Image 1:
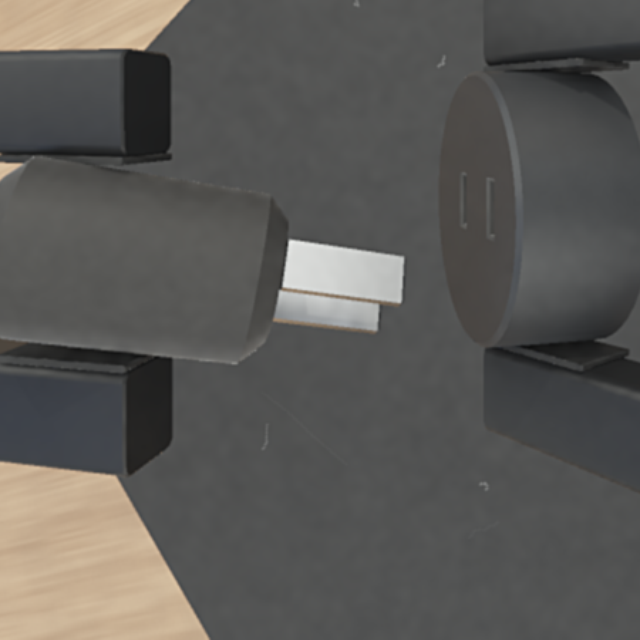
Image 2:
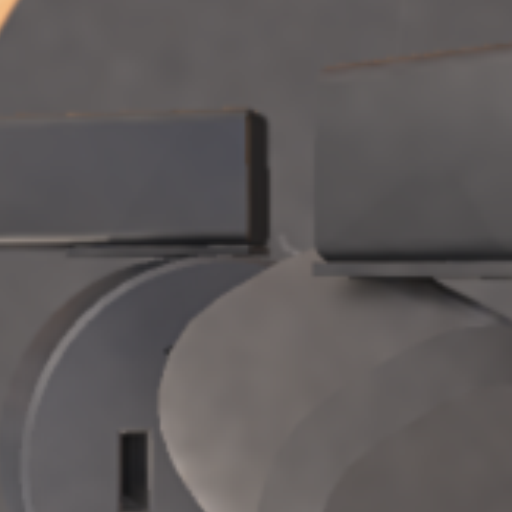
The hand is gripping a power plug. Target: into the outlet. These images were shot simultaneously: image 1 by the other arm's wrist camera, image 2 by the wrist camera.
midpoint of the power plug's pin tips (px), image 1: (391, 297)
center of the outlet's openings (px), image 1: (476, 204)
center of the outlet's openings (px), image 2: (202, 470)
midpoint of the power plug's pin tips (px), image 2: (248, 338)
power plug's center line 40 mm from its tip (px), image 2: (407, 475)
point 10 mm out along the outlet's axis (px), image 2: (229, 482)
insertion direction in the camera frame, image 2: [-0.24, 0.01, 0.97]
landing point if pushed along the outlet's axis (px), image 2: (215, 334)
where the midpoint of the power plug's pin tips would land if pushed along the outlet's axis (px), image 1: (473, 292)

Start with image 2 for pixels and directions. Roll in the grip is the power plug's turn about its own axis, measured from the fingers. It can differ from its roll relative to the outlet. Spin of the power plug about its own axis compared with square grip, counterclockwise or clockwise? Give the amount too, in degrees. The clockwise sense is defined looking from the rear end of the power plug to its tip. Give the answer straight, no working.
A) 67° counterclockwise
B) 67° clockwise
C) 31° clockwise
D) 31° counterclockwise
D

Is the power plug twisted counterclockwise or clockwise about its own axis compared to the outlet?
counterclockwise

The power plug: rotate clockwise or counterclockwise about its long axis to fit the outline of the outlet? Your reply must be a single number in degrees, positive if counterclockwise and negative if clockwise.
-30

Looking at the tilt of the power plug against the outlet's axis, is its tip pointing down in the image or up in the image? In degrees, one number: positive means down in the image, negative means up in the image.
-11

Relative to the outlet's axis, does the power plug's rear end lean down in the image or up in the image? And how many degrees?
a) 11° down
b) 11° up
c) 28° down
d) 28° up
a

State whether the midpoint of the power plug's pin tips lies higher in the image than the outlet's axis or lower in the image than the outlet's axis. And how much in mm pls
higher, 12.7 mm

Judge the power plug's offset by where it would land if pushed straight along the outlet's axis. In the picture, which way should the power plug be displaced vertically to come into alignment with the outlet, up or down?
Down
